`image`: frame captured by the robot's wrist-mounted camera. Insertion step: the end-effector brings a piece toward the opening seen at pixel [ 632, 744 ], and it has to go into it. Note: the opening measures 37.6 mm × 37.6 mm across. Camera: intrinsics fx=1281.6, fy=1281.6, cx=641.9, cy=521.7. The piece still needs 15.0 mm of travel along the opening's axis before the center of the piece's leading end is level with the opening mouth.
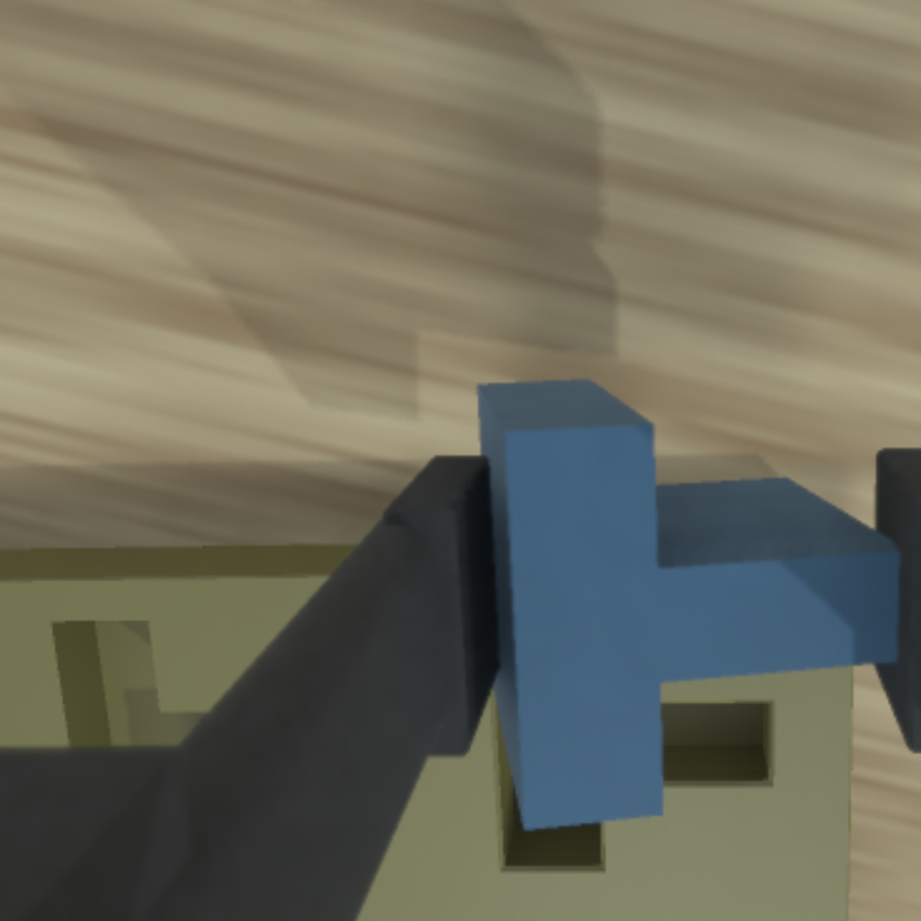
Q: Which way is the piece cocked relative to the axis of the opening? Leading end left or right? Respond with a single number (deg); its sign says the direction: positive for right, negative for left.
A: -12.0
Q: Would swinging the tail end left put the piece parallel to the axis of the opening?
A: Yes
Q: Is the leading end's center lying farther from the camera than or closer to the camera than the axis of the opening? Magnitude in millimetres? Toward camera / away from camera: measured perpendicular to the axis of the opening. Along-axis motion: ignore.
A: 34.7 mm closer
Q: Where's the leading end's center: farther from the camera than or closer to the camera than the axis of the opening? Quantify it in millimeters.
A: 34.7 mm closer
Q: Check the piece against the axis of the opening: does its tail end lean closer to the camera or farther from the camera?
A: Closer
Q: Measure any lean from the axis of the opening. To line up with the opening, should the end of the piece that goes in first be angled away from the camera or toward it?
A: toward
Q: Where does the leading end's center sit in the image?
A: (639, 530)
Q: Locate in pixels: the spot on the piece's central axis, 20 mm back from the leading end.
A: (674, 571)
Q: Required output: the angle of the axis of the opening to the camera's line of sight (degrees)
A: 24.6
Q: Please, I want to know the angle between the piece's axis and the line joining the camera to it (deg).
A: 16.4
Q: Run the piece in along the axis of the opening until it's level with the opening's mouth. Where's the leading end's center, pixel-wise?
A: (642, 500)
